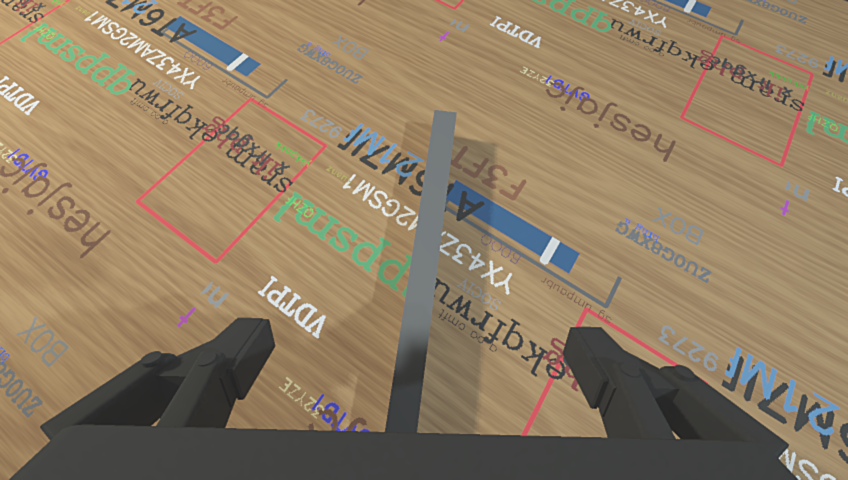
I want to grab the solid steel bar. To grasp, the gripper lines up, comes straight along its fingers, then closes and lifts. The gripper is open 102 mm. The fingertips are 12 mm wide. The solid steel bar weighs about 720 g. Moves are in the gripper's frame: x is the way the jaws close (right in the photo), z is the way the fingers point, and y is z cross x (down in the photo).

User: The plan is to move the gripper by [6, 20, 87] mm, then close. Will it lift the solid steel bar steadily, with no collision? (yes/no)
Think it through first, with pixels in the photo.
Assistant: Open fingertips: [350, 259] and [511, 264]
Their height above the table: 18 mm
Way in: clear.
The fingers overlap it by 18 mm from their tips.
Width at the pads: 17 mm
Once gripped, the pads press on it about 5° from head-on.
Weight: about 720 g
Center of mass: [425, 260]
The pads can hold that.
Answer: yes
